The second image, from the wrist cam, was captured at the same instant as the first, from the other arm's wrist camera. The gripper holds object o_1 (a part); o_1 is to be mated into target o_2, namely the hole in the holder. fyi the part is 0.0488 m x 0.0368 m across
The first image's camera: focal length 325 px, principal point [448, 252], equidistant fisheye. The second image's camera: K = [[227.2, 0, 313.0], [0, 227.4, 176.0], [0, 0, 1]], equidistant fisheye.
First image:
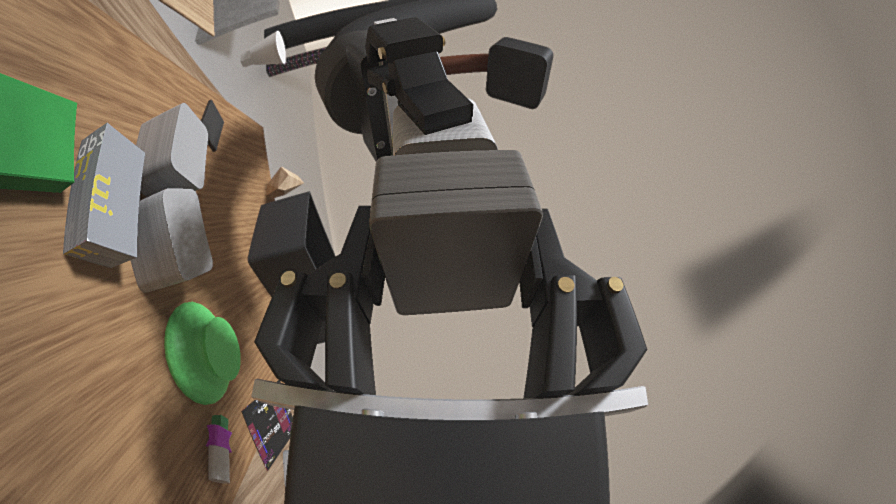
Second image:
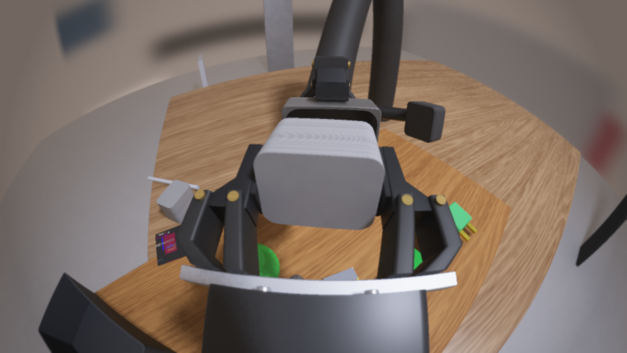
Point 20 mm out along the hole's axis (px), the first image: [445, 176]
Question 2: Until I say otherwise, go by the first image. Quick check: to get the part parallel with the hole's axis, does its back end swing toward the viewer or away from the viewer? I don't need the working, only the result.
Toward
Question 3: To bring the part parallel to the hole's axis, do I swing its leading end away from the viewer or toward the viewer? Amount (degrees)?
4 degrees away
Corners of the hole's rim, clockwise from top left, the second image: [284, 108], [378, 111], [371, 173], [287, 171]
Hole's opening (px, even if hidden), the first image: [449, 214]
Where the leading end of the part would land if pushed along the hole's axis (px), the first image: [450, 222]
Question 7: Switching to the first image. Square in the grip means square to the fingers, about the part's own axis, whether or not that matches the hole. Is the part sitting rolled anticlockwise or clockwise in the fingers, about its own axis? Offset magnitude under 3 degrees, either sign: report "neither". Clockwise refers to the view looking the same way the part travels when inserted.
neither
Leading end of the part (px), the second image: [324, 152]
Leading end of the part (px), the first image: [447, 195]
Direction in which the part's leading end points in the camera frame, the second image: [0.12, -0.57, 0.81]
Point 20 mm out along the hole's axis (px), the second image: [332, 158]
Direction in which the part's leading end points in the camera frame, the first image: [0.14, 0.76, -0.63]
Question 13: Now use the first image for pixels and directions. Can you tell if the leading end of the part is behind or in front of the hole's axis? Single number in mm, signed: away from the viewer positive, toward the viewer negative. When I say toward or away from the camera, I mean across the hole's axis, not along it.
3.8
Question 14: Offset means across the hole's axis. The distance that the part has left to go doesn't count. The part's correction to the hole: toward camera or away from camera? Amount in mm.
Toward camera, 3.8 mm.
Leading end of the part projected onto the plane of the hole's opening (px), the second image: [324, 142]
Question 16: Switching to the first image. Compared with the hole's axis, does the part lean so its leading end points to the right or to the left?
Right
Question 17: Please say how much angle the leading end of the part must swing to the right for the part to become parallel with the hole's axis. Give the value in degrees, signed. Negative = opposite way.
-4
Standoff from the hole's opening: 13.5 mm
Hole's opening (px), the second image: [330, 142]
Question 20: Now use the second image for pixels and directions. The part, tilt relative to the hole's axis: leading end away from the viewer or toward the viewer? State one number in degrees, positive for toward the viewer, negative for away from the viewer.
3
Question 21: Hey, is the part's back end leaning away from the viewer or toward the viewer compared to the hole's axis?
Away
